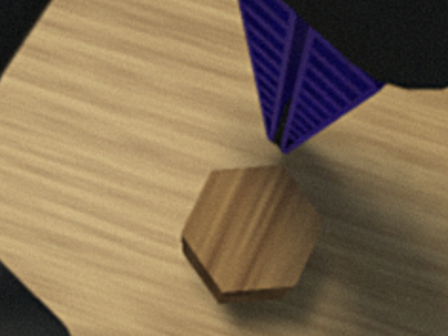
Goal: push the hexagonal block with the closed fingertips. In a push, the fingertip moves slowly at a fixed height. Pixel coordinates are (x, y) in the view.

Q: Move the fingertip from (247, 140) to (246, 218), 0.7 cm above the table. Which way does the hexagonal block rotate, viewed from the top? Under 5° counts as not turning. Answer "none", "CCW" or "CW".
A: none
